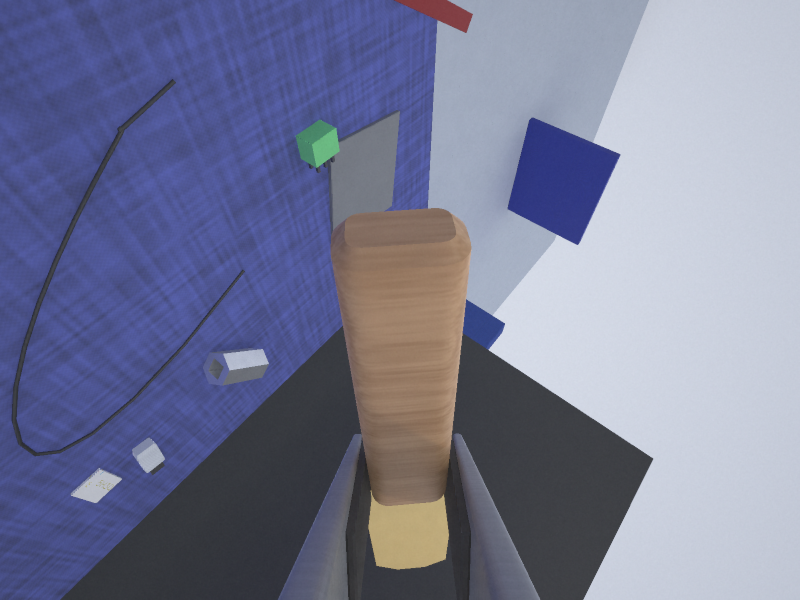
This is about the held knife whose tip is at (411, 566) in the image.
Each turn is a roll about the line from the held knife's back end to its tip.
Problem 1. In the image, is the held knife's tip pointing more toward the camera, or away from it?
Away
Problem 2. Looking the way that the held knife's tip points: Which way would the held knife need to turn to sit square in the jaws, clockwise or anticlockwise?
Clockwise
